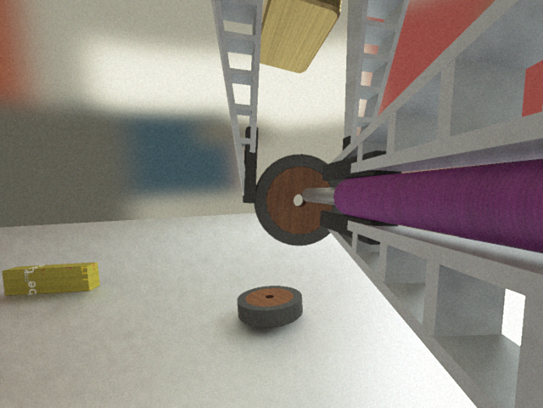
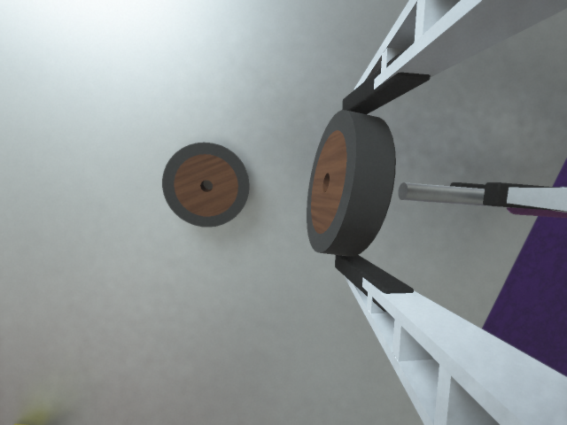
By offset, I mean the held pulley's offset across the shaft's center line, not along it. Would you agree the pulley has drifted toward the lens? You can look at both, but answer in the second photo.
No

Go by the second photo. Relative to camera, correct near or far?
Near

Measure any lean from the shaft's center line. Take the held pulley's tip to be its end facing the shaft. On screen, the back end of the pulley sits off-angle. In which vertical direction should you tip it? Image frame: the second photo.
Down

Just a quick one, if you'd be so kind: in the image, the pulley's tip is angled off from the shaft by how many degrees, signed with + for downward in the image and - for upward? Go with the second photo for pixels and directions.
+5°

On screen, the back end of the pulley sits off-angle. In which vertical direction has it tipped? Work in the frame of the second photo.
Up
